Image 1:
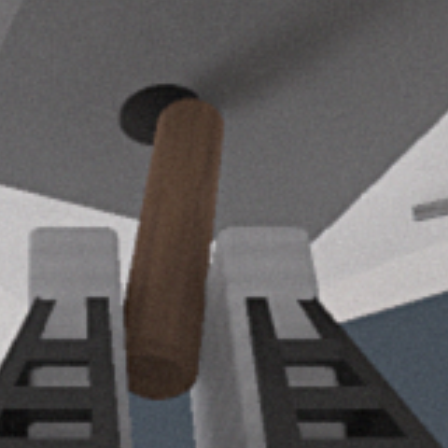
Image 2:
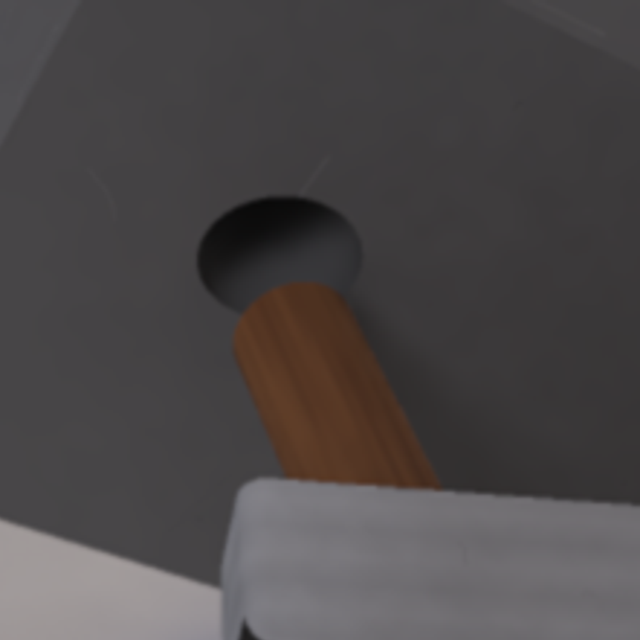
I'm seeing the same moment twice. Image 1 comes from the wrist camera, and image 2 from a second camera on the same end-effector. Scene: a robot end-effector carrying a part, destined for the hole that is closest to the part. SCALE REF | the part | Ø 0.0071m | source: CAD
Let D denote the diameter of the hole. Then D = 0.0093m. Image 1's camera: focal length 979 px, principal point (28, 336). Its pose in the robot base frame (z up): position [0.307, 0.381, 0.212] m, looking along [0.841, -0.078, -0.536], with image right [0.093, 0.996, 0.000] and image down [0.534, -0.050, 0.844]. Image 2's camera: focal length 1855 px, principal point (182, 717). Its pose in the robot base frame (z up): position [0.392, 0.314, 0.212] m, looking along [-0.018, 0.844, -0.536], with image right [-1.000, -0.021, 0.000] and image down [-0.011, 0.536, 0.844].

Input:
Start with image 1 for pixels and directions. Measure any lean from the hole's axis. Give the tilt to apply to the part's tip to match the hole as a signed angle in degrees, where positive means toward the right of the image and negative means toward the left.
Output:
-9°
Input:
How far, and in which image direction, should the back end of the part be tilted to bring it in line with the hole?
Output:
9° to the right
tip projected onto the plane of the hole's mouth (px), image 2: (287, 299)
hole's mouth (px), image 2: (279, 260)
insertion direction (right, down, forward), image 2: [0.00, -0.84, 0.54]
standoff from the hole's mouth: 2.1 mm
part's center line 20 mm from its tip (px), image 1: (173, 241)
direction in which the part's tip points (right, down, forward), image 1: [0.20, -0.69, 0.69]
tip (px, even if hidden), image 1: (191, 123)
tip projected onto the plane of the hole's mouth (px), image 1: (189, 109)
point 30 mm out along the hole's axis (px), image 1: (184, 350)
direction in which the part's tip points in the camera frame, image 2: [-0.23, -0.72, 0.66]
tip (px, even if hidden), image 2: (288, 326)
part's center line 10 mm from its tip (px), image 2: (339, 435)
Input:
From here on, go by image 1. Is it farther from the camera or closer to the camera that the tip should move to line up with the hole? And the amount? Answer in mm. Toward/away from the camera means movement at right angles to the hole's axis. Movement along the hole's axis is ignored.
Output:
0.3 mm farther
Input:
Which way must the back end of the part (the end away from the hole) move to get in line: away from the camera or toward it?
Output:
Away from the camera
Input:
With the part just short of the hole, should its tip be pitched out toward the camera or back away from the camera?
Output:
Out toward the camera
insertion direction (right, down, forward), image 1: [0.00, -0.84, 0.54]
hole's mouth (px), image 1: (161, 116)
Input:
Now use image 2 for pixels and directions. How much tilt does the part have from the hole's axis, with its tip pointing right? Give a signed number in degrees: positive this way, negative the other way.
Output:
-14
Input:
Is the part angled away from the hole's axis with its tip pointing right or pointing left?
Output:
left
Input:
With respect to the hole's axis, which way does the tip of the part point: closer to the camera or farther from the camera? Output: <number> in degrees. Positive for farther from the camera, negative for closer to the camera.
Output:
9
